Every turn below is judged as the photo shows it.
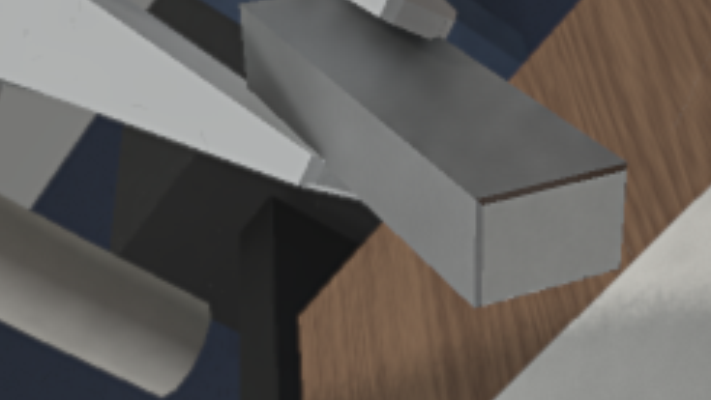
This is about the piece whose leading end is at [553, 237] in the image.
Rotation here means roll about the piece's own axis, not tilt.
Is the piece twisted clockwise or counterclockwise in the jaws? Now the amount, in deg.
32° counterclockwise
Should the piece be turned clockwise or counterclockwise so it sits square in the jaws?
Clockwise
